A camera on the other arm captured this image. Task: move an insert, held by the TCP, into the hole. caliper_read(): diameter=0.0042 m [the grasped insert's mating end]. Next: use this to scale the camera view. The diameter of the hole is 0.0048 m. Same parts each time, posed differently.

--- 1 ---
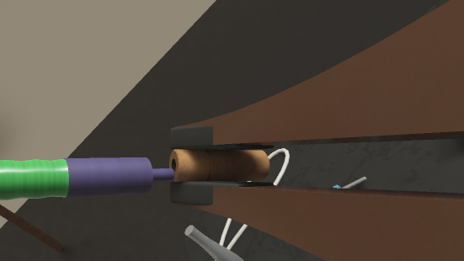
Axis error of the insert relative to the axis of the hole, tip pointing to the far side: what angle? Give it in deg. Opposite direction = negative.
10
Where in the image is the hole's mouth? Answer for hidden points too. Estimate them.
(173, 165)
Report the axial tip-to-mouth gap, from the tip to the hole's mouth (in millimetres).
0.5 mm

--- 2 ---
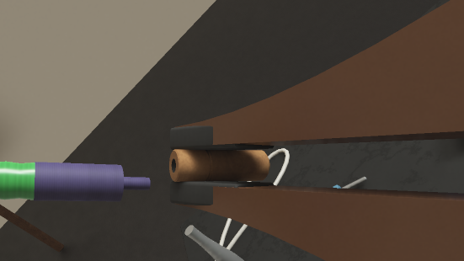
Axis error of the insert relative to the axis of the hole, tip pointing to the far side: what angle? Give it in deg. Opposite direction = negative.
2
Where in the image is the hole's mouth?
(173, 165)
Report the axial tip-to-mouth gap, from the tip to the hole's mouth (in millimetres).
8.8 mm

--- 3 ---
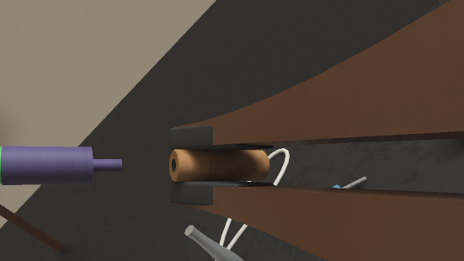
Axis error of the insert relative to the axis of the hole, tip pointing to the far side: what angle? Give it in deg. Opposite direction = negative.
0
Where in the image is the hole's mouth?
(173, 165)
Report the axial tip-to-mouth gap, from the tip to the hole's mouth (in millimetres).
18.1 mm

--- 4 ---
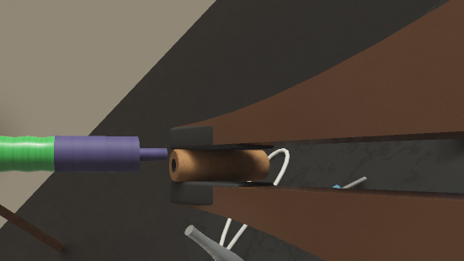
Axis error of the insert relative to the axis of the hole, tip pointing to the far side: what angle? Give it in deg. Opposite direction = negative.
-6
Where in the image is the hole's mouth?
(173, 165)
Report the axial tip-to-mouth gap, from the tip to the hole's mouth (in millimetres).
2.6 mm

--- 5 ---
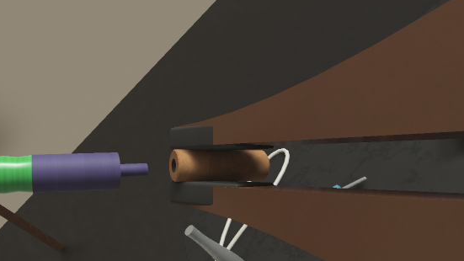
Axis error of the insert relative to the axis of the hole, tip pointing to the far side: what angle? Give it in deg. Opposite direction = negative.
-1
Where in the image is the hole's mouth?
(173, 165)
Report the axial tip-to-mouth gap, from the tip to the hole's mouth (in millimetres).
9.4 mm

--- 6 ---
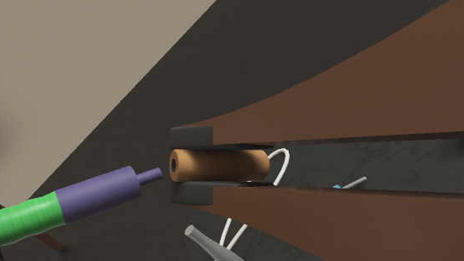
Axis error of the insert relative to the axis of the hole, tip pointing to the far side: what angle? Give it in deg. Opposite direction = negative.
2
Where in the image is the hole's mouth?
(173, 165)
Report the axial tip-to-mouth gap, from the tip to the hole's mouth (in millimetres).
2.7 mm

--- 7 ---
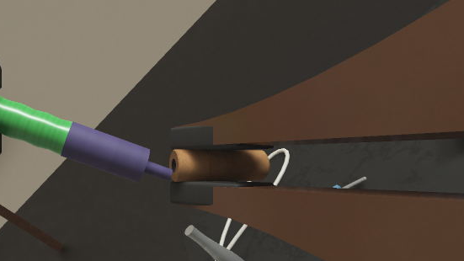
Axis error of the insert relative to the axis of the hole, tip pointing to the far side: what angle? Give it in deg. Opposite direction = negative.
-4
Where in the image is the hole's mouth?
(173, 165)
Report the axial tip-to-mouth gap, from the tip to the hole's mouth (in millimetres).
0.8 mm

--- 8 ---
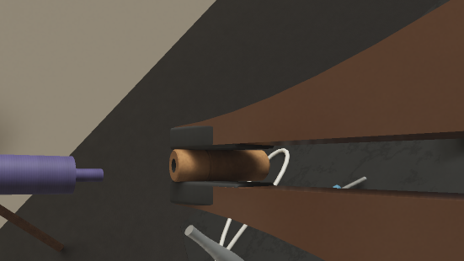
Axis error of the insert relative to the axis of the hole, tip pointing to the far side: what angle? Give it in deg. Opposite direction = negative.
8
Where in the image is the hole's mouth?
(173, 165)
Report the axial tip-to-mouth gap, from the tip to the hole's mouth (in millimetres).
24.3 mm
